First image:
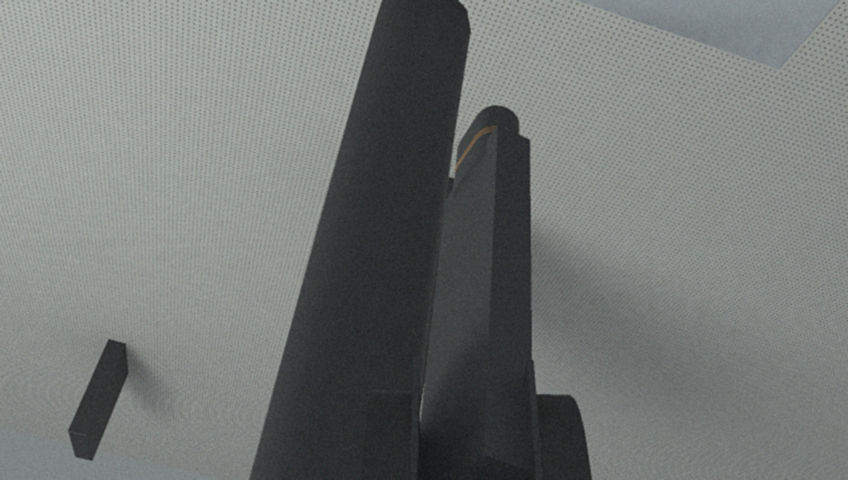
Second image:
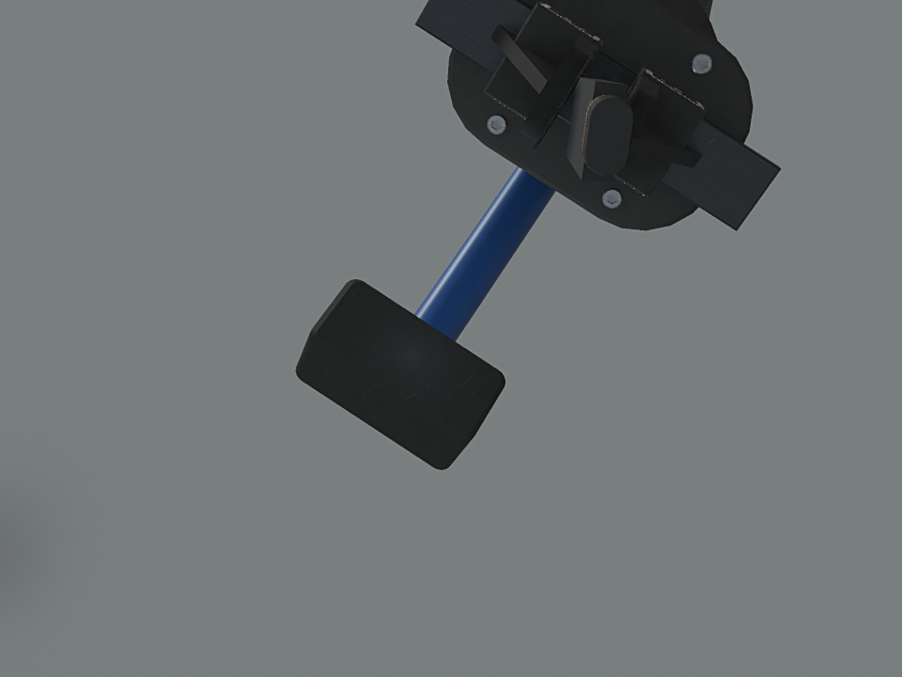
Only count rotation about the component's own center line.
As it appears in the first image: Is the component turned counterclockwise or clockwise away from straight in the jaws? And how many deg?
clockwise, 25°
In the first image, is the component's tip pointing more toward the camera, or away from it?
away
